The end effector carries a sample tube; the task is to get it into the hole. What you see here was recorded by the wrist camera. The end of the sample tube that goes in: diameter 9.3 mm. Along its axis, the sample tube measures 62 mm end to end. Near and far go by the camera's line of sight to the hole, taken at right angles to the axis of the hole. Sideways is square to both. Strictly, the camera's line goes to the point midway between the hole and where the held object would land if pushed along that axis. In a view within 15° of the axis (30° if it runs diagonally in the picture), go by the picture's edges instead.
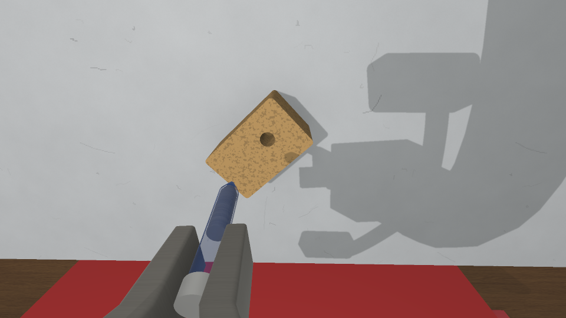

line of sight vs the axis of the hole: 19°
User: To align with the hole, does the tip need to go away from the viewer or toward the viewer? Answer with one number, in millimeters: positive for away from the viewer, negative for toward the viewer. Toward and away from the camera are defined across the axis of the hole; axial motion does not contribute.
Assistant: -6
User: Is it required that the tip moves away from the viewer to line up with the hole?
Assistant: no
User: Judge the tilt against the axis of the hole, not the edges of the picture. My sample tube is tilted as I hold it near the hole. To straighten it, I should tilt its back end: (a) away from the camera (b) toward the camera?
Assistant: b
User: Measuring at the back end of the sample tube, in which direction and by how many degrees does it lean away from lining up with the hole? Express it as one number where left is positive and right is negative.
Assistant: -4°
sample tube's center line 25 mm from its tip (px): [221, 216]
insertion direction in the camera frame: [0.03, -0.39, 0.92]
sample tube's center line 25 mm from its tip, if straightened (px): [218, 213]
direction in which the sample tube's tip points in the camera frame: [-0.02, -0.46, 0.89]
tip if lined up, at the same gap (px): [256, 181]
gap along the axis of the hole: 64 mm
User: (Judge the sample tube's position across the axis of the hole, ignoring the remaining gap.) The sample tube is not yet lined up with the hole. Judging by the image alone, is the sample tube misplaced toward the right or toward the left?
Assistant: Toward the left
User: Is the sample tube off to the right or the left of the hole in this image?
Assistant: The left
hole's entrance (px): [267, 139]
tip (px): [231, 183]
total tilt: 5°
